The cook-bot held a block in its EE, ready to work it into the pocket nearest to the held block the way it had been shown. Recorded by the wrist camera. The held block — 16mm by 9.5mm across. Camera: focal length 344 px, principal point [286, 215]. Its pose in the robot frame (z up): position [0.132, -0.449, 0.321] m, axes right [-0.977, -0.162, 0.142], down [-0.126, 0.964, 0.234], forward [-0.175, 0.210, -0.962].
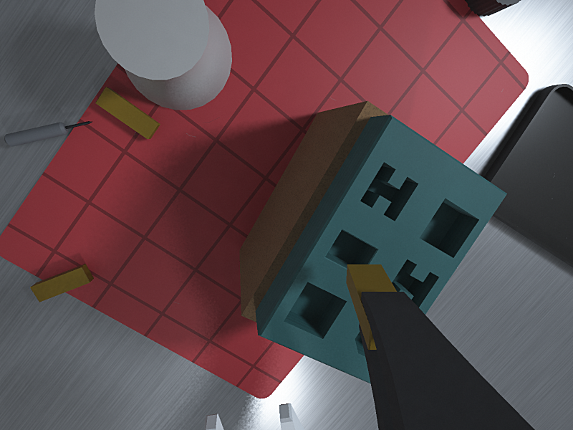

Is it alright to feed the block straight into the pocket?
Not yet. Tilt the block's tail end 8° to the right and 5° toward the top of the picture, pivoting on its tip. Turn it 31° clockwise, as seen from its tail end. Then guide it straight in.

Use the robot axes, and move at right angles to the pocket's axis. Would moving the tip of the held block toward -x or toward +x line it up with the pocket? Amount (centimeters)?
0.19 cm -x

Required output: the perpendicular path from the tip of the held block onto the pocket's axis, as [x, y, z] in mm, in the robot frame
[-1.9, -1.5, 0.0]

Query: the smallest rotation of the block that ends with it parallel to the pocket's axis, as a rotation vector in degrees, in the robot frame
[6, -7, 0]
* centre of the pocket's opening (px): [351, 253]
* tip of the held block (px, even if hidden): [363, 272]
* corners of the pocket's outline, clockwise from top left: [342, 230], [377, 249], [360, 275], [325, 257]
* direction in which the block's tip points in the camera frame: [0.00, -0.31, 0.95]
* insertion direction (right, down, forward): [-0.14, -0.23, 0.96]
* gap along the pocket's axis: 2.37 cm
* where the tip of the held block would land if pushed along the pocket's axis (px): [347, 255]
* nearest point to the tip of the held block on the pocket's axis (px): [367, 270]
